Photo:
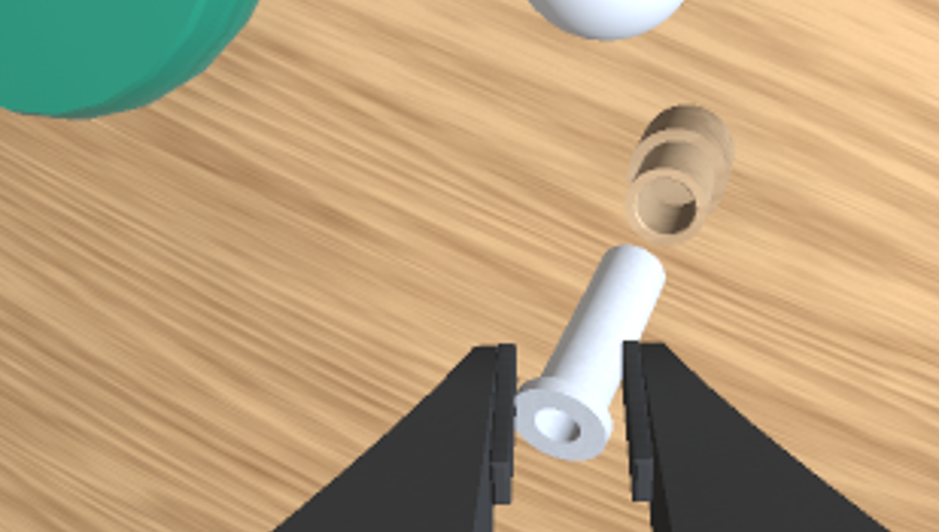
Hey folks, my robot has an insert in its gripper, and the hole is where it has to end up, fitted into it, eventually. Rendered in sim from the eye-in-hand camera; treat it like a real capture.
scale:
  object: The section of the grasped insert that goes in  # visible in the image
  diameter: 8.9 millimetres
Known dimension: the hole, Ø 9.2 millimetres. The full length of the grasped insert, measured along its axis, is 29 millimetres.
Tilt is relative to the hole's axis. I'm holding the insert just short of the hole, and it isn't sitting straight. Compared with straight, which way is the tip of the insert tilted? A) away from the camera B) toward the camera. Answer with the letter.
B
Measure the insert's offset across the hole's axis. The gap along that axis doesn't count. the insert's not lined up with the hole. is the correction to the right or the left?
to the right
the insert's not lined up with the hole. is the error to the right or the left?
to the left
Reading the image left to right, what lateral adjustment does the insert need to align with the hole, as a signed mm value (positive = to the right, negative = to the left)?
+1 mm
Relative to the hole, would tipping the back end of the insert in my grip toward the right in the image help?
Yes
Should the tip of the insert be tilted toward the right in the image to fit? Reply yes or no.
no
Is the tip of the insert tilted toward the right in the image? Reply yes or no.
yes
